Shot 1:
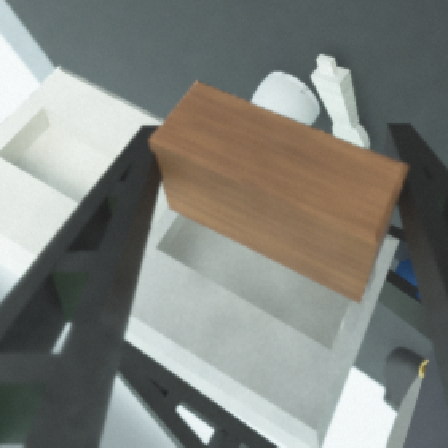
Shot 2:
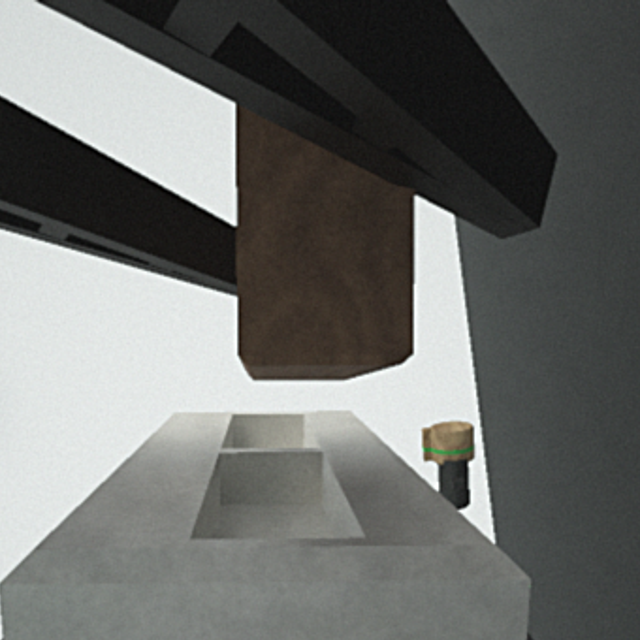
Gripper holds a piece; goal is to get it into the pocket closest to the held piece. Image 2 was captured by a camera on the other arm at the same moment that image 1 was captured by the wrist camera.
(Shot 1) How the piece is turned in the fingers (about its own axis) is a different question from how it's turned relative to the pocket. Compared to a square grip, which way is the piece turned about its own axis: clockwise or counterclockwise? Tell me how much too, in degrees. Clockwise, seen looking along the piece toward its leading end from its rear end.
clockwise, 27°
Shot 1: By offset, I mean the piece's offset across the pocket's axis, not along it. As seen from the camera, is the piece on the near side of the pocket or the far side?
far
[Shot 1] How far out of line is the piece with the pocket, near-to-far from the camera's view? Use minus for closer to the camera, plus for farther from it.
+3 mm
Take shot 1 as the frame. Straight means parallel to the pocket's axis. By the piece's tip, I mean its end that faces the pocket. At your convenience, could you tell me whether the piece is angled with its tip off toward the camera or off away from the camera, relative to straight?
Toward
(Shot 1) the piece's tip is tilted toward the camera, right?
yes
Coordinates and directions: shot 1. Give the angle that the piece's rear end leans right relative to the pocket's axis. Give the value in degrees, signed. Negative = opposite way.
-6
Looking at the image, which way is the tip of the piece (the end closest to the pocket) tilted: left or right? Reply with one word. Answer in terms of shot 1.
right
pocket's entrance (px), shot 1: [258, 263]
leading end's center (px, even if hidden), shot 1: [276, 222]
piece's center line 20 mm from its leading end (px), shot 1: [275, 158]
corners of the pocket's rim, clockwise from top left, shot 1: [195, 188], [362, 278], [333, 351], [155, 248]
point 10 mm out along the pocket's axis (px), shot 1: [262, 242]
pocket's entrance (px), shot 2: [273, 483]
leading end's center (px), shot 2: [308, 375]
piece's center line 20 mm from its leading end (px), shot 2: [308, 174]
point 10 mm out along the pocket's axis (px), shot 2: [272, 390]
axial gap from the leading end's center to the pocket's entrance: 12 mm
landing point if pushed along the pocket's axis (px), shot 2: [308, 484]
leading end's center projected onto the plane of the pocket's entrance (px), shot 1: [270, 247]
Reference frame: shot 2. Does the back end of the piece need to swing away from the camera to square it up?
No
